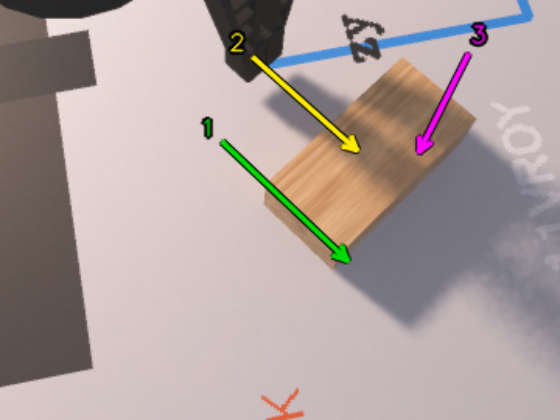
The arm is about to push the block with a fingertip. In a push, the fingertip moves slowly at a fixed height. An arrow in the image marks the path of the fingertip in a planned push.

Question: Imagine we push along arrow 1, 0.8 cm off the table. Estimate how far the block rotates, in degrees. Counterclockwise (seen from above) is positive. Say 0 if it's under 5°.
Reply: 49
